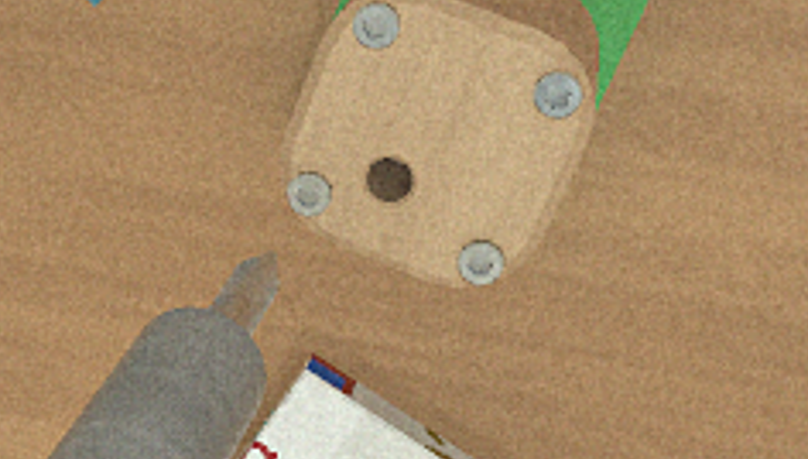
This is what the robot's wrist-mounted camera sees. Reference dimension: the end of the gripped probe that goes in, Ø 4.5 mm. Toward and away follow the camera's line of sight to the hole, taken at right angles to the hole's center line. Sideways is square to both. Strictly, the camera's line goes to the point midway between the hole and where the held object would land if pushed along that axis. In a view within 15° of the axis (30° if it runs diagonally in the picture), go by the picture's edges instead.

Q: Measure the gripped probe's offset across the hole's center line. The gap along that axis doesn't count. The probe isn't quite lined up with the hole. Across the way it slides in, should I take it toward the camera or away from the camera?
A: away

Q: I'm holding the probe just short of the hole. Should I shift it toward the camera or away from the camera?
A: I should shift it away from the camera.

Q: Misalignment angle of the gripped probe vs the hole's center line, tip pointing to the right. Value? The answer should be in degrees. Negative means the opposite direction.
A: 1.1

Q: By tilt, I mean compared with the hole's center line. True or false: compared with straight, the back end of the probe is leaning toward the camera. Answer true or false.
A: false
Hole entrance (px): (388, 181)
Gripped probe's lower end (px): (273, 253)
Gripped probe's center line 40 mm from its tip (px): (151, 444)
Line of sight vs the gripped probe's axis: 25.6°
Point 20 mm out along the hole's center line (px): (365, 232)
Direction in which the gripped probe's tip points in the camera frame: [0.35, -0.41, 0.84]
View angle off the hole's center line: 17.4°
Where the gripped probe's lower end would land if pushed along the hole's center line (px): (339, 141)
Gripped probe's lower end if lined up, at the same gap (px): (333, 302)
